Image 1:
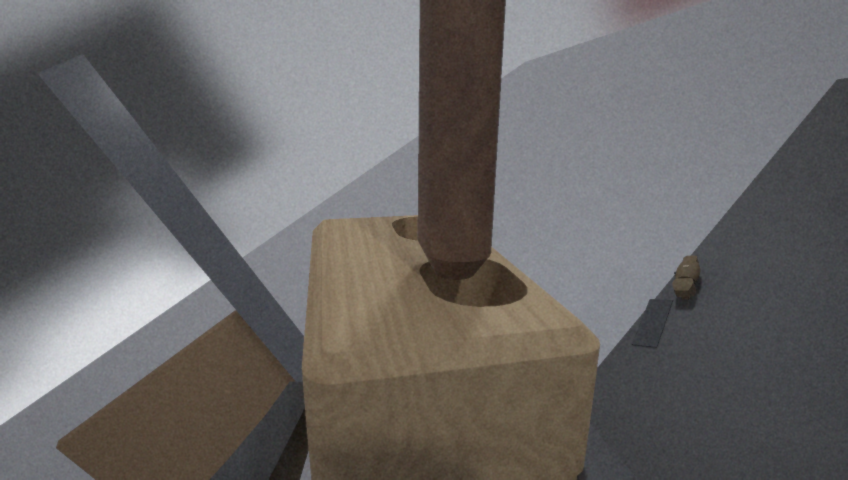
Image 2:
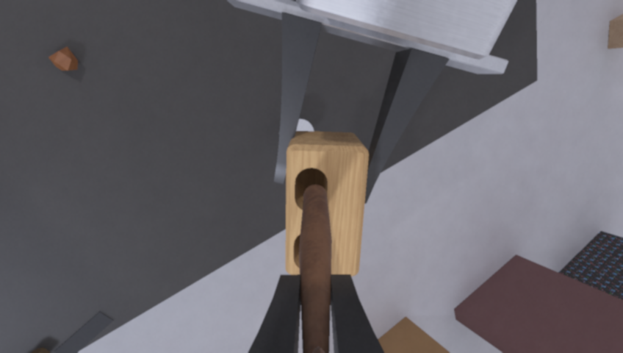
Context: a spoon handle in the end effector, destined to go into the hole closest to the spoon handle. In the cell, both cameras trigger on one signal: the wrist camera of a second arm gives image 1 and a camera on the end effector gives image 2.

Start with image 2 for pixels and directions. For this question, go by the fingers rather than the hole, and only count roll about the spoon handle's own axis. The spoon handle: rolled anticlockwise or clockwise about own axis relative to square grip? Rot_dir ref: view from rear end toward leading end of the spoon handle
Clockwise
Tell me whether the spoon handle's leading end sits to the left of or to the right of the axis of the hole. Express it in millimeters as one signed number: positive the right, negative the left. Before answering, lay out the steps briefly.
Leading end at (314, 199), hole at (311, 190)
Gap along the axis ≈ 0.2 mm
Pushed straight in, it lands at (314, 199)
Its miss has a component of 3.8 px to the right
Scale that way ≈ 2.25 px/mm
Offset = 3.8 / 2.25 = 1.7 mm
Final answer: +1.7
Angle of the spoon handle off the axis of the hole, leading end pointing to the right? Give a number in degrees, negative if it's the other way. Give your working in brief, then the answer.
Leading end at (314, 199)
50 mm back along its center line: (315, 257)
If it were straight, that would be at (316, 258)
The difference has a component of 1.2 px to the left
At about 3.35 px/mm, that's 1.2 / 3.35 = 0.4 mm
Its rear end leans asin(0.4 / 50) = 0° that way
Final answer: 0
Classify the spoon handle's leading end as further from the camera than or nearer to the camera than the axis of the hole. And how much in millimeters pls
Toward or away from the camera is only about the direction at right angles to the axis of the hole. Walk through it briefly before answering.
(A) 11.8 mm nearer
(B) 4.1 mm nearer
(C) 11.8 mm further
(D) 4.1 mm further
Image 2: leading end at (314, 199), hole at (311, 190)
Image 1: leading end at (451, 268), hole at (470, 277)
Let g be the gap along the axis, d the offset away from image 2's camera, and s the offset to the right in image 2
s ≈ 1.7 mm
In image 2 it looks 3.9 mm out along the axis: 0.32 g + 0.95 d - 0.02 s = 3.9
In image 1 it looks 1.3 mm out along the axis: 0.93 g + 0.34 d - 0.13 s = 1.3
Solving: g = 0.1 mm, d = 4.1 mm
Final answer: D
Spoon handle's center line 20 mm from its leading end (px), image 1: (455, 142)
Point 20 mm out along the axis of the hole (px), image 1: (475, 145)
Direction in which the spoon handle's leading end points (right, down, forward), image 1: [-0.01, 0.96, 0.29]
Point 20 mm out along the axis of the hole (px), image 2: (310, 207)
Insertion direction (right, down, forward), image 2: [0.00, -0.28, 0.96]
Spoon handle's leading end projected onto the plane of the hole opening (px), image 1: (451, 269)
